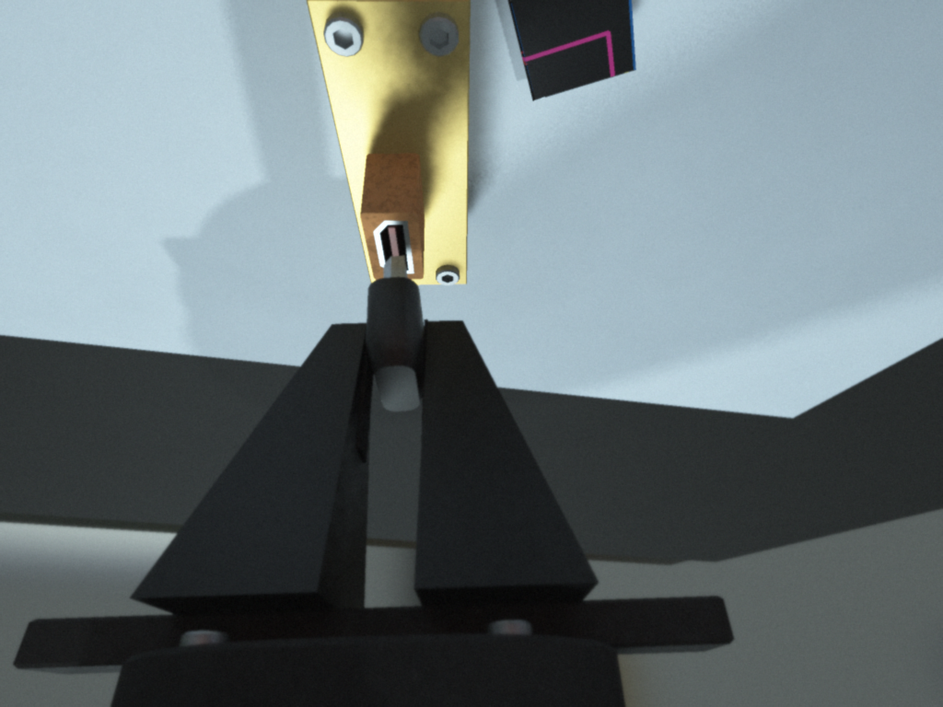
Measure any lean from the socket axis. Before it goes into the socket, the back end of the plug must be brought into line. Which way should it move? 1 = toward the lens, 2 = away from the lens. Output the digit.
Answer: 2
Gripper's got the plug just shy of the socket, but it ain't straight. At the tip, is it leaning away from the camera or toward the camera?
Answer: Away
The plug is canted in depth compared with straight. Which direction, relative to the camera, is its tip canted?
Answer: Away from the camera
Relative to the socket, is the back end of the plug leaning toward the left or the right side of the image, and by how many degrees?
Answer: Toward the right side, 2 degrees
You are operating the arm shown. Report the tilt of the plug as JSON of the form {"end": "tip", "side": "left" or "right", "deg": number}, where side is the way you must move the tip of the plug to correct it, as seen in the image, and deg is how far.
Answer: {"end": "tip", "side": "right", "deg": 2}
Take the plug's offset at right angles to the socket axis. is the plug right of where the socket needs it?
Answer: yes
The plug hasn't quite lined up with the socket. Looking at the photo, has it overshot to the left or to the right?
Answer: It has overshot to the right.
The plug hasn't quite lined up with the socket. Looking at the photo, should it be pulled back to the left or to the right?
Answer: It should be pulled back to the left.
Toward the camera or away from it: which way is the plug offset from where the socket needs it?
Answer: Away
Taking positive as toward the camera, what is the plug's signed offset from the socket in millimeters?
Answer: -1.2 mm
